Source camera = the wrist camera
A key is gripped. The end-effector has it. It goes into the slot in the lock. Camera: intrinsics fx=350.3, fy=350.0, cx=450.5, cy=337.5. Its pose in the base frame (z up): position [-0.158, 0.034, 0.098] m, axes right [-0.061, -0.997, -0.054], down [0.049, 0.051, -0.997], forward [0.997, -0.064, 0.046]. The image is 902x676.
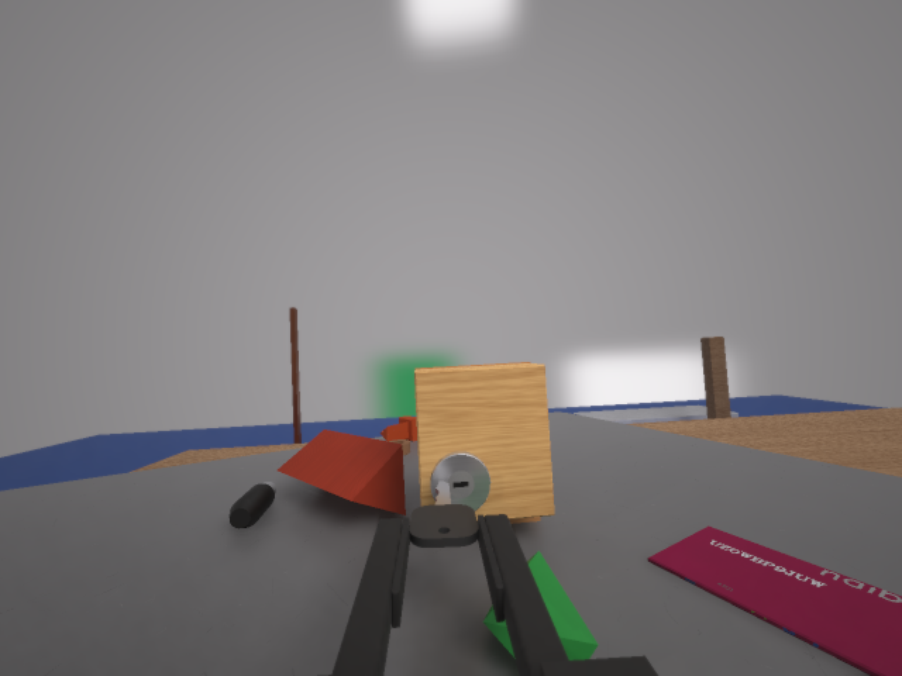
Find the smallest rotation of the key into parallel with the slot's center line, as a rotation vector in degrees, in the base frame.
[0, 2, 1]

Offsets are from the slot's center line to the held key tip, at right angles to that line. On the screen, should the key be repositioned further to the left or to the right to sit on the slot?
It should be repositioned further to the right.

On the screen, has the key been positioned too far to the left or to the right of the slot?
It has been positioned too far to the left.

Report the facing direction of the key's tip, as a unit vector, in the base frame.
[1.00, -0.01, 0.03]

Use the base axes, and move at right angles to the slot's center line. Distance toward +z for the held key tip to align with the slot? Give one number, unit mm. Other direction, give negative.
-2

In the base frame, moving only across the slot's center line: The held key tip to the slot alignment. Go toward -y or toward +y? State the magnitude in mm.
-y, 9 mm

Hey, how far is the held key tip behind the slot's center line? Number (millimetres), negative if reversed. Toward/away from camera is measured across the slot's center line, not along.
-3

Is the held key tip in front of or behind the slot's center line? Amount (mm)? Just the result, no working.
In front, 3 mm

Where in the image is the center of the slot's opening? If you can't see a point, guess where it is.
[460, 484]

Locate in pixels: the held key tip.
[441, 483]

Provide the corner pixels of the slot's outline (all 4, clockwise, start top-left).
[453, 482], [468, 481], [468, 486], [453, 487]

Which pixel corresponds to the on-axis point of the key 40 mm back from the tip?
[443, 528]

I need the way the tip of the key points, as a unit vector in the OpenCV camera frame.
[-0.05, 0.01, 1.00]

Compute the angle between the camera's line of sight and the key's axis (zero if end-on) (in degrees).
22°

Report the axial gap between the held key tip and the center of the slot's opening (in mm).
2 mm

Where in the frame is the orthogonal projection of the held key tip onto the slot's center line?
[461, 486]

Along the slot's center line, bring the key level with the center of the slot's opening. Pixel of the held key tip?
[441, 481]

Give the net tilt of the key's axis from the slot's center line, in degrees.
2°
